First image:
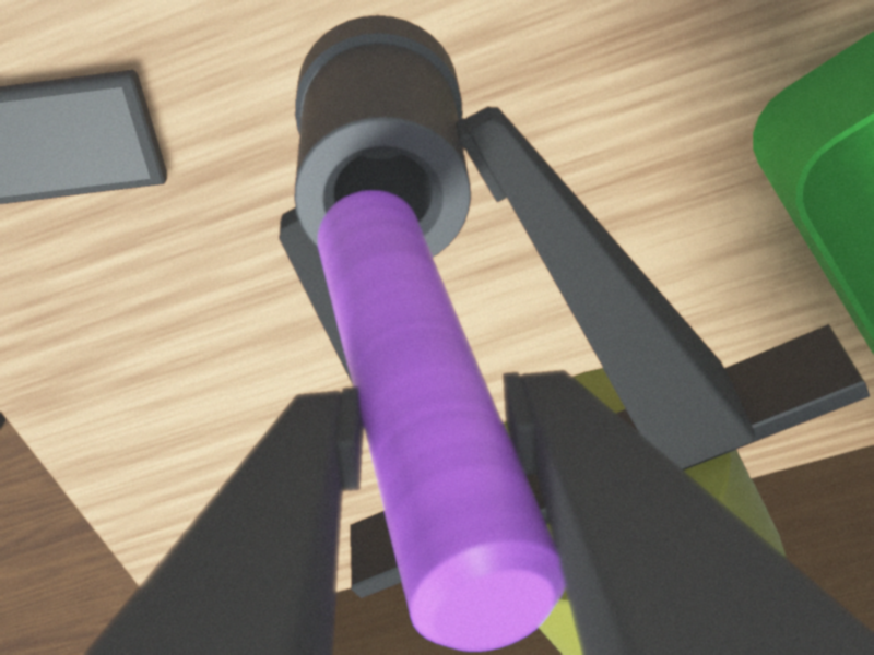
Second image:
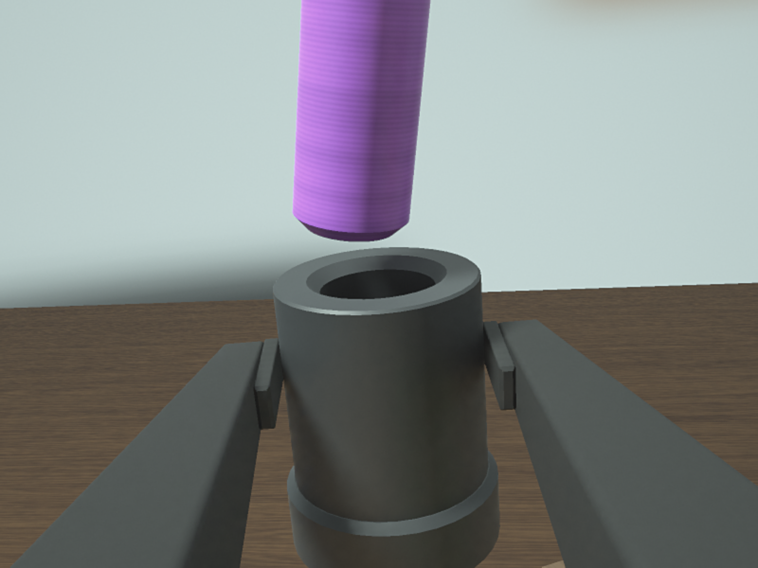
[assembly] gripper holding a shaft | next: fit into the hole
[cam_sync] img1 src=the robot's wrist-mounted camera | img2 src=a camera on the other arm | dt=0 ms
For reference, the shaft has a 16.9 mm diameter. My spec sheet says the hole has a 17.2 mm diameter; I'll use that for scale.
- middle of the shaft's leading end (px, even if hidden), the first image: (366, 230)
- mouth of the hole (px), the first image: (383, 200)
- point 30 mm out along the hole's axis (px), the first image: (388, 303)
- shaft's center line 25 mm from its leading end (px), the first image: (395, 316)
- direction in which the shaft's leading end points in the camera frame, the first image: [-0.23, -0.59, 0.78]
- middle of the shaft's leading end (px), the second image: (350, 227)
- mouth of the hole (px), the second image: (376, 275)
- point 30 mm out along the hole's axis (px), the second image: (359, 66)
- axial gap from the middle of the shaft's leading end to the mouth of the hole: 7 mm
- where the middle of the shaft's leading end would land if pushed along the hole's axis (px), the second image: (354, 276)
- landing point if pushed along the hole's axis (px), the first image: (366, 206)

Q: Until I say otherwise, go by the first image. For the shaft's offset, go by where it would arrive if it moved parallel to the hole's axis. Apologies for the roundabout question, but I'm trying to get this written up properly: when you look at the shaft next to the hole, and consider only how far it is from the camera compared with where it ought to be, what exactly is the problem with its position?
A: It's too far from the camera

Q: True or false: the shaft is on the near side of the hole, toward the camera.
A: False

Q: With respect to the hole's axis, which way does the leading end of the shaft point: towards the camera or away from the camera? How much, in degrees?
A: 1.3° away

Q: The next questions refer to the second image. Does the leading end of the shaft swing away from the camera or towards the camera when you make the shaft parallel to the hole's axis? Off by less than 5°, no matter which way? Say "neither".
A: neither

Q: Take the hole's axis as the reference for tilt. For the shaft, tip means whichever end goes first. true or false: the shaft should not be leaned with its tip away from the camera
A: true
